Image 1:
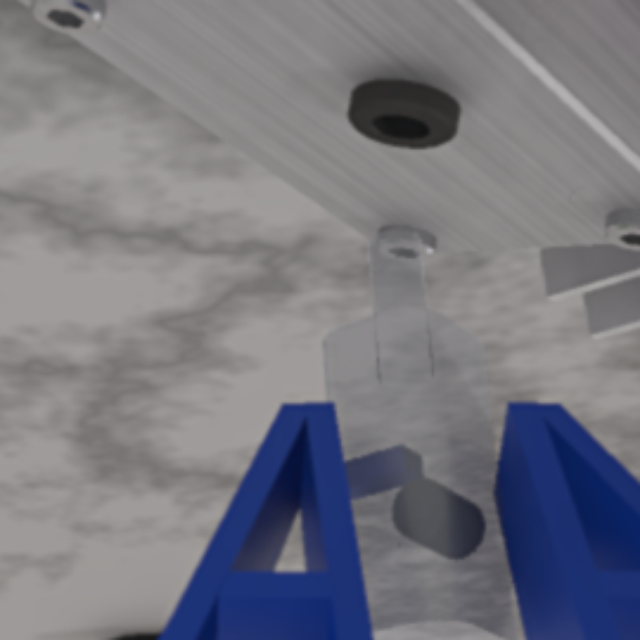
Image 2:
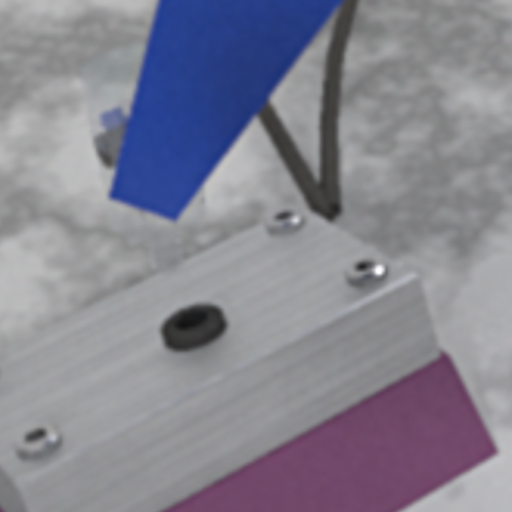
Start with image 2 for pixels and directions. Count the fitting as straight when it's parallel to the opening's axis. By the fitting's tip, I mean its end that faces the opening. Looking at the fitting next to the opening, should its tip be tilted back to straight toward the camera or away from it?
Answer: Its tip should be tilted back toward the camera.
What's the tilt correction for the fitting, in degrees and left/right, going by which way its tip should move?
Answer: 6.2° right
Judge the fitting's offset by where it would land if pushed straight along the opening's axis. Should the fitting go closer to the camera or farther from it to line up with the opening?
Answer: Farther
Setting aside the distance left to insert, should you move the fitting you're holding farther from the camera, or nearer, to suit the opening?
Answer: Farther
